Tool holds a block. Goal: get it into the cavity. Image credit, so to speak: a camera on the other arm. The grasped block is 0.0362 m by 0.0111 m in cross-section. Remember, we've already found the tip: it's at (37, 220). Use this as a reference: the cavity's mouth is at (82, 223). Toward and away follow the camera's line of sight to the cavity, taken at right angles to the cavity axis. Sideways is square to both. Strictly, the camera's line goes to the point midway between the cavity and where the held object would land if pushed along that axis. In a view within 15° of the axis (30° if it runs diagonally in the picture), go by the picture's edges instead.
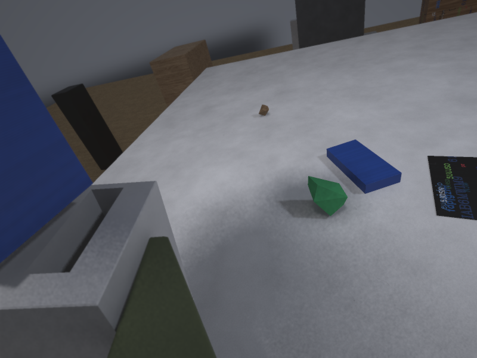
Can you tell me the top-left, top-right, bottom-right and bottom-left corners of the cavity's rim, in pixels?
(91, 189), (123, 187), (69, 272), (22, 274)
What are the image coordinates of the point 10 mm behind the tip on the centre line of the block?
(14, 192)
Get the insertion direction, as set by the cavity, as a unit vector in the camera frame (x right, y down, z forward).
[0.08, 0.83, 0.56]
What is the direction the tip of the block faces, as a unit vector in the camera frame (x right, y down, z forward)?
[0.22, 0.83, 0.52]
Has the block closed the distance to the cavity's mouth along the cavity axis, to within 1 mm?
No
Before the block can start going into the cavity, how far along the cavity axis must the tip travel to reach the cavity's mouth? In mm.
7.1 mm
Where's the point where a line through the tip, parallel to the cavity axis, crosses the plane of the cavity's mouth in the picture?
(48, 237)
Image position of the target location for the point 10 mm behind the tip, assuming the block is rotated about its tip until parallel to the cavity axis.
(18, 192)
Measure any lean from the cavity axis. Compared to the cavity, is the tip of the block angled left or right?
Right.
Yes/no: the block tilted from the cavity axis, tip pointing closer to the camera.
Yes
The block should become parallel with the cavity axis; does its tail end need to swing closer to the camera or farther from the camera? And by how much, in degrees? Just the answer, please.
Closer, 7°
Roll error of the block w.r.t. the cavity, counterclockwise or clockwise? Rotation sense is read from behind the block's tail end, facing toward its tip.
Clockwise
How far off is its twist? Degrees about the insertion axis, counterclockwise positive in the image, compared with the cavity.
-12
